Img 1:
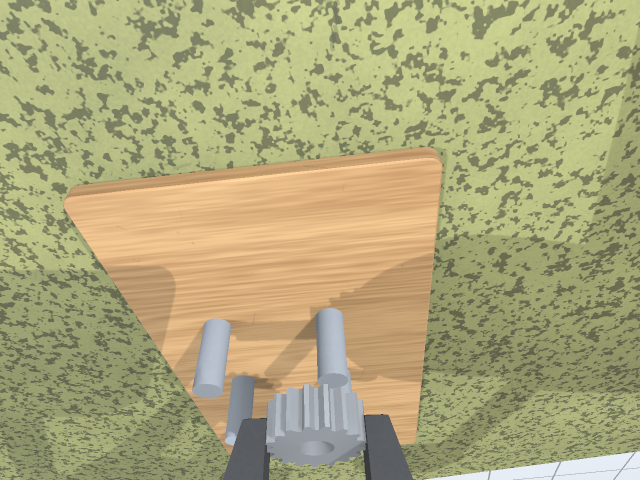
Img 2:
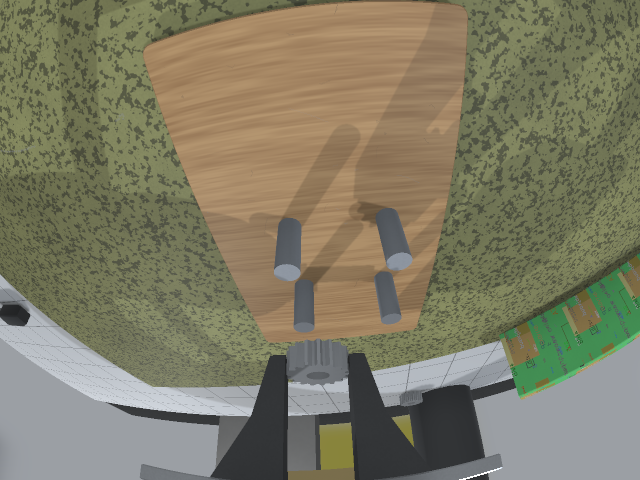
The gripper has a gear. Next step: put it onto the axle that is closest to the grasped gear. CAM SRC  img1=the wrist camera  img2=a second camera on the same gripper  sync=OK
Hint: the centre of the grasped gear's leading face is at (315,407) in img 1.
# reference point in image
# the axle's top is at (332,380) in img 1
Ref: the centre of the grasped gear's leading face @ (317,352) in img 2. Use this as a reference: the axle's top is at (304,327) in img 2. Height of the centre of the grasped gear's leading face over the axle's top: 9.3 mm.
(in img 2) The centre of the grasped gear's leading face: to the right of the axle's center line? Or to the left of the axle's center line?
right
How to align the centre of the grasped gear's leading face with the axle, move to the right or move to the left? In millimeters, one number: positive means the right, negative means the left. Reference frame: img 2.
-5.2
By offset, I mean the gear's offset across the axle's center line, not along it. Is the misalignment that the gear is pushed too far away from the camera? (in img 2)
Yes
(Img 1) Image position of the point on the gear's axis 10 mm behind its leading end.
(315,447)
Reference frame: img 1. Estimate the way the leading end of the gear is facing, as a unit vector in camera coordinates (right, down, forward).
[-0.03, -0.70, 0.71]
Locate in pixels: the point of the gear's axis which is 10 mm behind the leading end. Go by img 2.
(318,375)
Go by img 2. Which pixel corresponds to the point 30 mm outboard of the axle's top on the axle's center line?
(304,399)
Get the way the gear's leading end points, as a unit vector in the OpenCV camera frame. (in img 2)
[-0.03, -0.70, 0.71]
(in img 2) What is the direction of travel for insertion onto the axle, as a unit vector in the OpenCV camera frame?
[-0.03, -0.70, 0.71]
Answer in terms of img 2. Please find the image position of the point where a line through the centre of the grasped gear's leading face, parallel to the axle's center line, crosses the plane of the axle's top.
(316,332)
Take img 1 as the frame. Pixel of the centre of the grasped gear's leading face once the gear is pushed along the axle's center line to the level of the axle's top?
(314,373)
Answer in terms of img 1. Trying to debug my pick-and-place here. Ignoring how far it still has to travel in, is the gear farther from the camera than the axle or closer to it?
Closer
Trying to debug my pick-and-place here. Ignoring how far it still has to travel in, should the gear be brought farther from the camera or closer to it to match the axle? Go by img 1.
Farther
